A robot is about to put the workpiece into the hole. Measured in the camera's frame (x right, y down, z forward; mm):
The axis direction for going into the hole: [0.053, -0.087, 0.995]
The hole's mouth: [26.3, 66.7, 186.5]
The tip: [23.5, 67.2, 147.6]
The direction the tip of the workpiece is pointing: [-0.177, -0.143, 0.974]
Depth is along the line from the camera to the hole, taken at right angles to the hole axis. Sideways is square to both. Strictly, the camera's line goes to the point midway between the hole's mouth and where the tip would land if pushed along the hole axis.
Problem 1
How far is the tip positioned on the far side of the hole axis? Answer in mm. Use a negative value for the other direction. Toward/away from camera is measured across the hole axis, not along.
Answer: -3

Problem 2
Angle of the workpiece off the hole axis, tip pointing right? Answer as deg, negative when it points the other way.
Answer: -12

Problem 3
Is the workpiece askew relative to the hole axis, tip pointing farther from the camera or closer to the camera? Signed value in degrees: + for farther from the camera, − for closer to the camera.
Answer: -6
